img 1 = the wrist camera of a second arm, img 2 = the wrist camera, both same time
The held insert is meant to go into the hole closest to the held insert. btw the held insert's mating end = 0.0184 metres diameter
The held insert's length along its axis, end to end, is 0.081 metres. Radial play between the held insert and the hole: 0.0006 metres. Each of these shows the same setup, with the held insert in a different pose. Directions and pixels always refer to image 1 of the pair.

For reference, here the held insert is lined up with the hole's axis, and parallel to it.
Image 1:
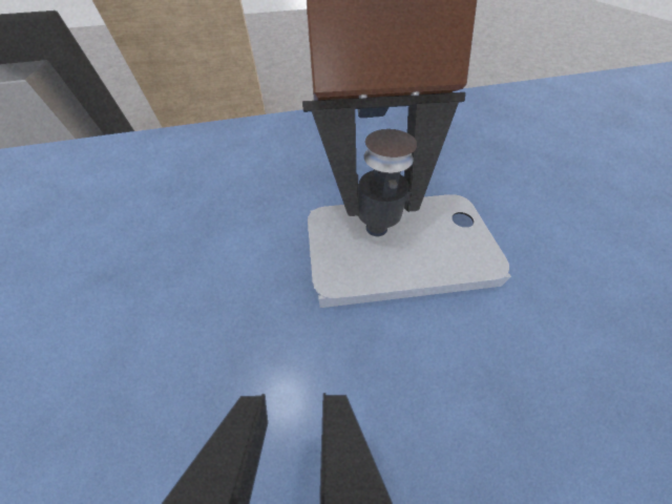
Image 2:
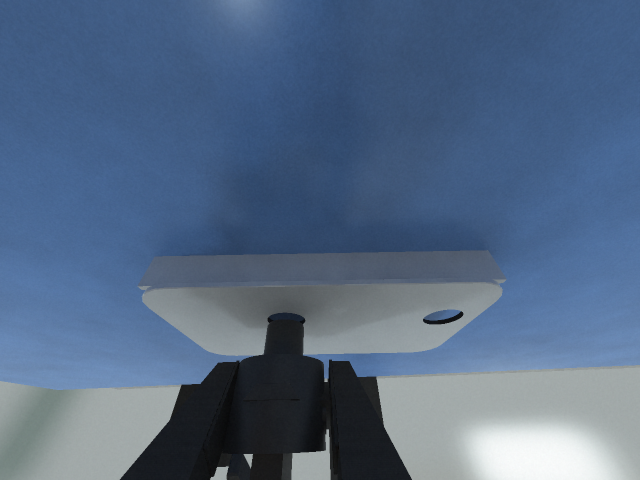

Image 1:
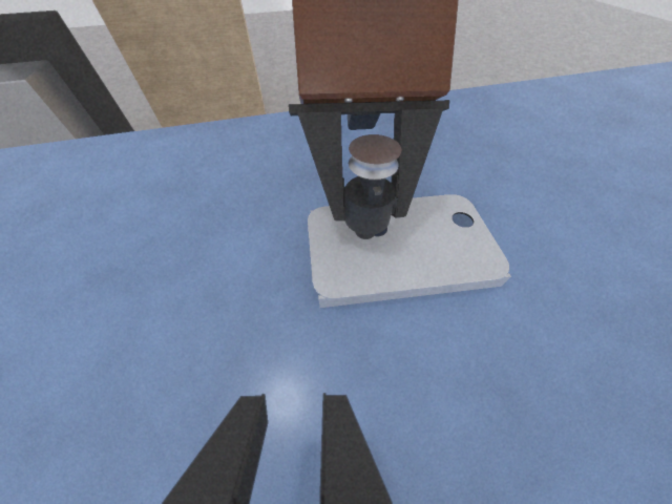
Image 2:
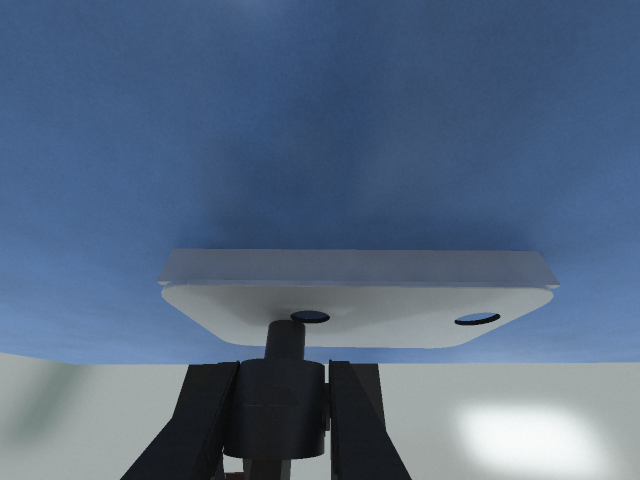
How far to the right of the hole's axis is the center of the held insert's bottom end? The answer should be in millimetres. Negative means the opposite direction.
-9.5

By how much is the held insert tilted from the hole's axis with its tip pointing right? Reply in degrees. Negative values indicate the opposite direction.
0
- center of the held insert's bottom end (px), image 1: [365, 231]
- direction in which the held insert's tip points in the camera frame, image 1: [0.01, 0.60, 0.80]
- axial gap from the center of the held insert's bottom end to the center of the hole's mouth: 2.5 mm

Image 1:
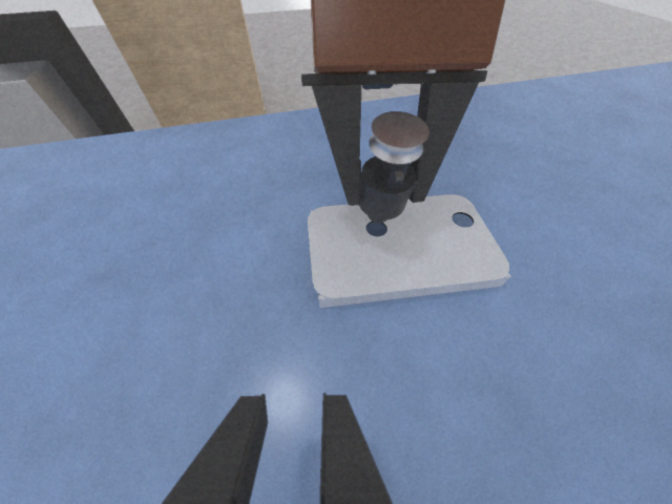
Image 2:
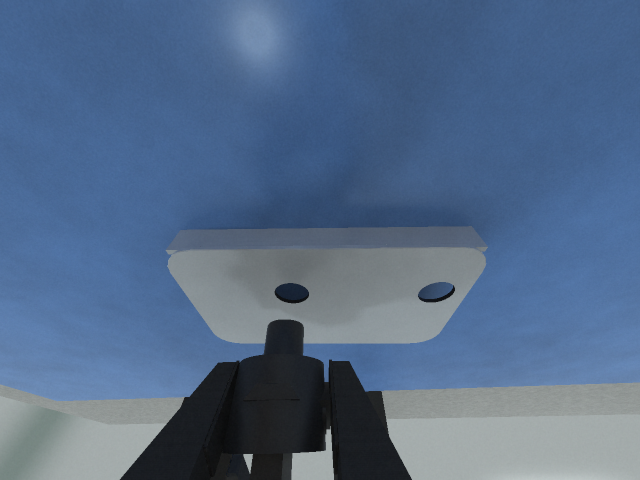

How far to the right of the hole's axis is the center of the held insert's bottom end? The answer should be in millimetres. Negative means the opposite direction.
-0.8

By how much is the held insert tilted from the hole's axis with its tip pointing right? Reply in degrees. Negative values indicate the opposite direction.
-3
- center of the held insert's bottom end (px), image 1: [377, 214]
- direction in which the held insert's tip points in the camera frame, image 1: [-0.02, 0.50, 0.87]
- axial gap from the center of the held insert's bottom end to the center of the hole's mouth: 18.6 mm

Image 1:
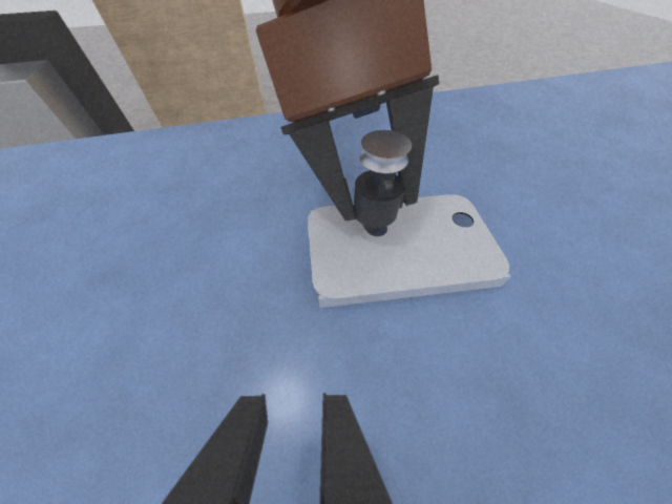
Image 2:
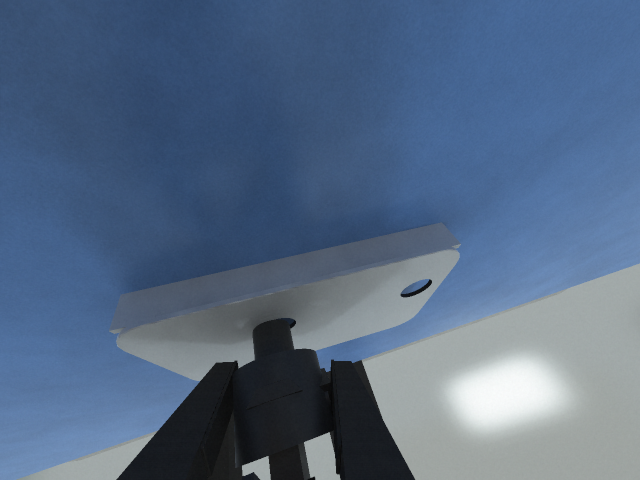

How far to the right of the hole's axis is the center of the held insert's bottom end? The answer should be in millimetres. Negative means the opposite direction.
-3.8

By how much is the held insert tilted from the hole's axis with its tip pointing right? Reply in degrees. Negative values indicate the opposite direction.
-1
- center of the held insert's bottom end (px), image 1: [372, 225]
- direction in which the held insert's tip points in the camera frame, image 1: [0.00, 0.59, 0.80]
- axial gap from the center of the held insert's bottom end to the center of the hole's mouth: 0.7 mm
